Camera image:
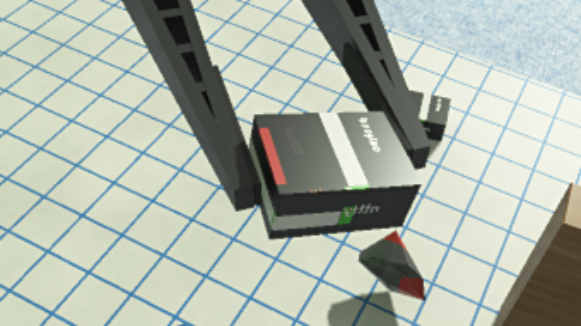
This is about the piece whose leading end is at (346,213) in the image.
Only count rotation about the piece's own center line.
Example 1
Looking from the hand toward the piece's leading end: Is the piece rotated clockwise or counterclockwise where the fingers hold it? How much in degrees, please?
counterclockwise, 10 deg
